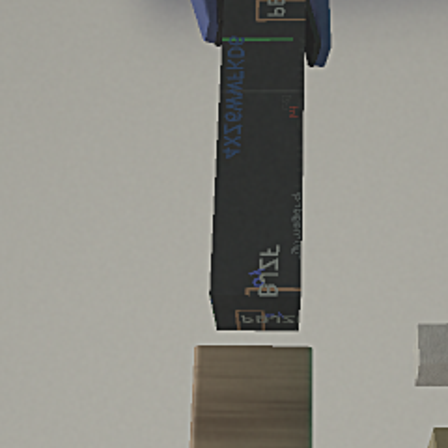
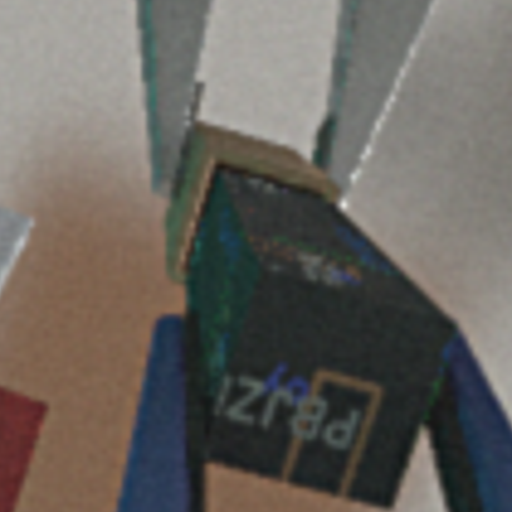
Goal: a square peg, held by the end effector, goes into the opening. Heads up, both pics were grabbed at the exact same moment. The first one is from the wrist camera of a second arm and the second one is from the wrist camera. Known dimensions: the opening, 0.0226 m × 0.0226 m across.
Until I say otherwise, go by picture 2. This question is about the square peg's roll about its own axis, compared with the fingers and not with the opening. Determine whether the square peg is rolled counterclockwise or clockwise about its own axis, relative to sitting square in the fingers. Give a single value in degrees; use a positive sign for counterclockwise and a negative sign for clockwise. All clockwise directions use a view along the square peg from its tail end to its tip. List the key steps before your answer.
Across its tip, its midline runs from (200, 226) to (316, 260)
Square in the fingers, that would run from (198, 243) to (319, 243)
So it's rolled about 16° clockwise
Answer: -16
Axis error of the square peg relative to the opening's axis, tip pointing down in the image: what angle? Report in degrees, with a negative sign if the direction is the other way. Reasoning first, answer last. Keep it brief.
Tip at (259, 243)
50 mm back along its center line: (284, 297)
If it were straight, that would be at (285, 297)
The difference has a component of 0.2 px up in the image
At about 6.63 px/mm, that's 0.2 / 6.63 = 0.0 mm
Its tail end leans asin(0.0 / 50) = 0° that way
Answer: 0
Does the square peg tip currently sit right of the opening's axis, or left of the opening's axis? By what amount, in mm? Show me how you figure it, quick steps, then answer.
Tip at (259, 243), opening at (253, 232)
Gap along the axis ≈ 14.1 mm
Pushed straight in, it lands at (253, 232)
Its miss has a component of 0.1 px left
Scale that way ≈ 5.12 px/mm
Offset = 0.1 / 5.12 = 0.0 mm
Answer: 0.0 mm
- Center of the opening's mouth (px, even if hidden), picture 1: (255, 365)
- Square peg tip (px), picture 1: (256, 314)
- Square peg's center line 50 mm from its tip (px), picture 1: (261, 146)
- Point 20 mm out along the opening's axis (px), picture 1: (256, 293)
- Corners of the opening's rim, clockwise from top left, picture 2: (214, 160), (325, 193), (291, 302), (181, 270)
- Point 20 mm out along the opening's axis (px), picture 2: (261, 248)
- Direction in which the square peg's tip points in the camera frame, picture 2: [0.00, -0.19, 0.98]
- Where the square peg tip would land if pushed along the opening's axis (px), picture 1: (255, 365)
